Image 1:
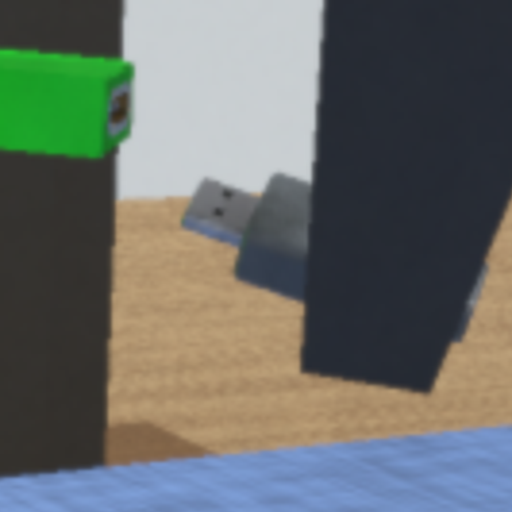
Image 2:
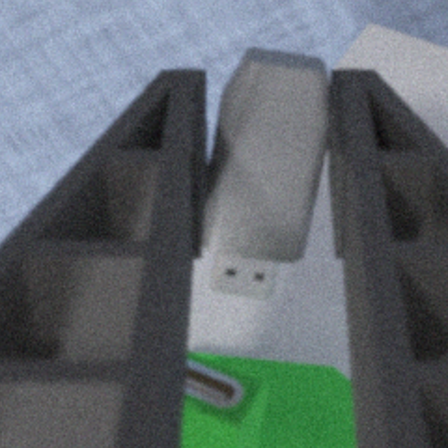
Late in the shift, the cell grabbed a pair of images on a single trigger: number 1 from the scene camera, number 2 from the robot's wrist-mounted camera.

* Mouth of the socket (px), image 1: [119, 109]
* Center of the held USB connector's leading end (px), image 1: [191, 201]
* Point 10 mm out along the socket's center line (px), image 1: [211, 117]
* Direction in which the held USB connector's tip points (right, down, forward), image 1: [-0.94, -0.34, -0.04]
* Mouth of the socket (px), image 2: [202, 382]
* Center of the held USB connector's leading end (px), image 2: [240, 292]
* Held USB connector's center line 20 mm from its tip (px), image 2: [267, 153]
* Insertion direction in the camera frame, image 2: [-0.08, 0.79, 0.60]
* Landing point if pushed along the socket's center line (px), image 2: [235, 337]
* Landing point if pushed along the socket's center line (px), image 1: [115, 194]
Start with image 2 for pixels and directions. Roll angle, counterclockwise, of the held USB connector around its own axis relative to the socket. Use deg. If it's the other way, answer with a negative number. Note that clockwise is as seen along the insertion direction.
25
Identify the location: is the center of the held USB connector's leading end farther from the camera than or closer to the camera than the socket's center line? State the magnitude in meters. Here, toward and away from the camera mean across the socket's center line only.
0.0085 m farther
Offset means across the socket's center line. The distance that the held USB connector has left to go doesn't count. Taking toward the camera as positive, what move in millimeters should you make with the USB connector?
8.5 mm
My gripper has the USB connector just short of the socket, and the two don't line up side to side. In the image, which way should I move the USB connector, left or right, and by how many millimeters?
Left, 3.6 mm
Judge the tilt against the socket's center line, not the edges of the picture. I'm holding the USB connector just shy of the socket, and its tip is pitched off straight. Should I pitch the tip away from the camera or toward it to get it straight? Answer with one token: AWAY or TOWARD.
AWAY
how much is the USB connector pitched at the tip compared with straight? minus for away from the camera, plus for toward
+14°
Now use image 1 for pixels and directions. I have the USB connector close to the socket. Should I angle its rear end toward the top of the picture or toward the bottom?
Top
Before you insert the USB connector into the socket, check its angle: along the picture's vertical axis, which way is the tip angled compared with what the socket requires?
Up
